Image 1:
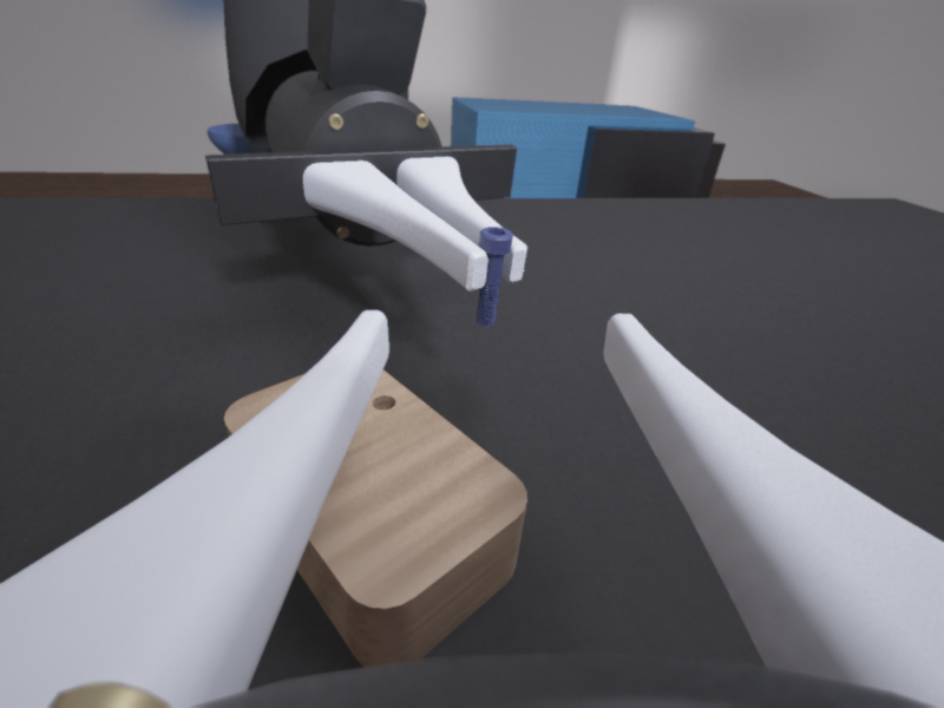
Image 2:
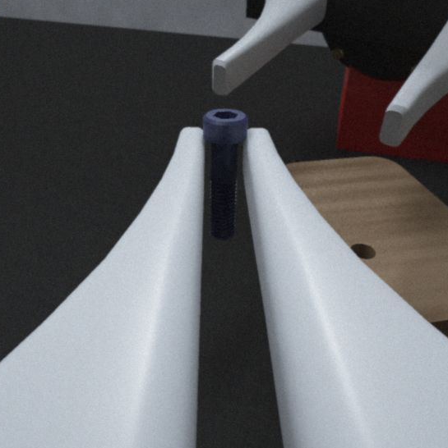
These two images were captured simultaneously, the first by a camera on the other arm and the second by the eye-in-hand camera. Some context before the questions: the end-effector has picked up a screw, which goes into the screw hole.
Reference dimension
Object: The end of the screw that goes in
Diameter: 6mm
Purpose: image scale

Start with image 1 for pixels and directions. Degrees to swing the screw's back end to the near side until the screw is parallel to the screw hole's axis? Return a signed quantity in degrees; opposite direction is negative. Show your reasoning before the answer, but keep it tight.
If it were straight, the screw would be seen about 61° from end-on
It's seen about 59° from end-on
Its back end leans 61 - 59 = 2° to the near side, so its lower end points to the far side
Final answer: -2
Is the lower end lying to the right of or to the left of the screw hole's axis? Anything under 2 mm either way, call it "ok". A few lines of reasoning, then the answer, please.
Lower end at (485, 322), screw hole at (384, 402)
Gap along the axis ≈ 11.7 mm
Pushed straight in, it lands at (482, 354)
Its miss has a component of 96.8 px right
Scale that way ≈ 3.38 px/mm
Offset = 96.8 / 3.38 = 28.6 mm
Final answer: right
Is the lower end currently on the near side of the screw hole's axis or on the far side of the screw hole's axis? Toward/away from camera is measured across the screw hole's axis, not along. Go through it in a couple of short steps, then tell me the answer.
Image 1: lower end at (485, 322), screw hole at (384, 402)
Image 2: lower end at (222, 233), screw hole at (363, 251)
Let g be the gap along the axis, d the offset away from image 1's camera, and s the offset to the right in image 1
s ≈ 28.6 mm
In image 1 it looks 22.6 mm out along the axis: 0.79 g + 0.61 d - 0.08 s = 22.6
In image 2 it looks -4.2 mm out along the axis: 0.81 g - 0.59 d + 0.05 s = -4.2
Solving: g = 11.7 mm, d = 25.6 mm
Final answer: far side
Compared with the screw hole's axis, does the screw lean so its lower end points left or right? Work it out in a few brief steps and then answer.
Lower end at (485, 322)
20 mm back along its center line: (492, 262)
If it were straight, that would be at (490, 260)
The difference has a component of 2.3 px right
At about 3.49 px/mm, that's 2.3 / 3.49 = 0.7 mm
Its back end leans asin(0.7 / 20) = 2° that way, so its lower end points left
Final answer: left
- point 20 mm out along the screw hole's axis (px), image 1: (380, 339)
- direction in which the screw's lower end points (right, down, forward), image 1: [-0.10, 0.81, 0.58]
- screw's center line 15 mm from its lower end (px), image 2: (223, 176)
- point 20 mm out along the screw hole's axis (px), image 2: (377, 185)
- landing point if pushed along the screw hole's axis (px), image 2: (220, 272)
